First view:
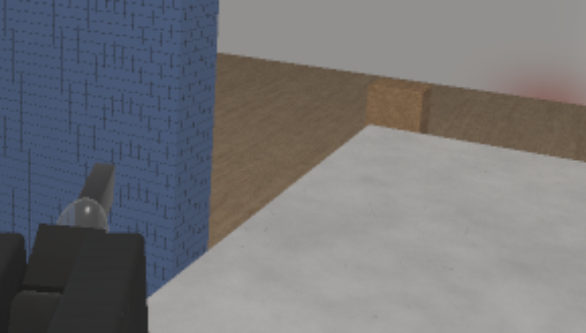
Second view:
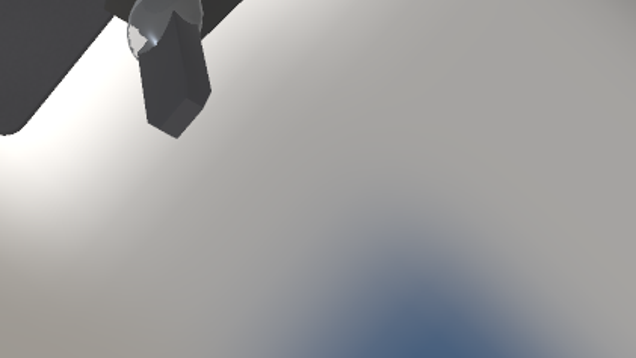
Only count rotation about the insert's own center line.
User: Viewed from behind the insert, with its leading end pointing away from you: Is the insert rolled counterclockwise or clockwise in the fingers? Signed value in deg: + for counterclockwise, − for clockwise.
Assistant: -6
